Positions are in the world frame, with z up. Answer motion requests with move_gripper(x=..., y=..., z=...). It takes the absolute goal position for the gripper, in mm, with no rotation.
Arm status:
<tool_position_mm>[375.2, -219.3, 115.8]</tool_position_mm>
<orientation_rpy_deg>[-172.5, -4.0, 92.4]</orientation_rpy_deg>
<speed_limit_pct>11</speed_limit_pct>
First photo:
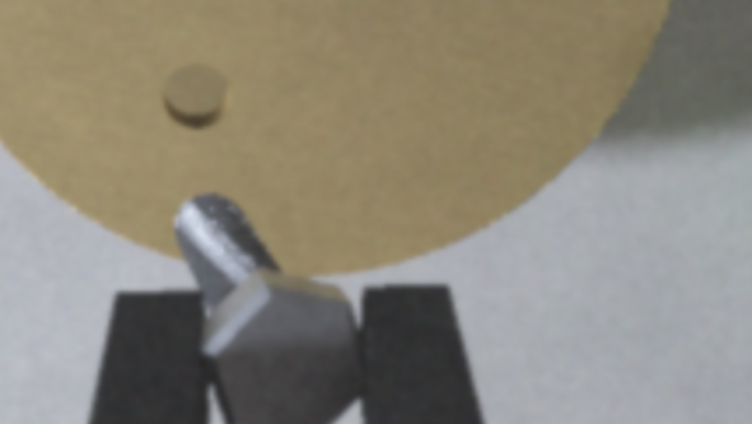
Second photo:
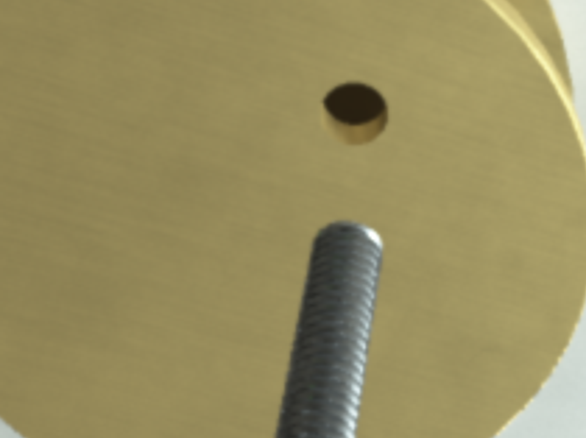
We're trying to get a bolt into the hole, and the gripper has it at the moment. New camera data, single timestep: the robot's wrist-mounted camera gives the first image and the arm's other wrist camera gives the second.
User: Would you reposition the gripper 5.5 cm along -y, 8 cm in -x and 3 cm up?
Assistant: move_gripper(x=295.2, y=-274.3, z=145.8)

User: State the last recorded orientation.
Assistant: [-172.5, -4.0, 92.4]
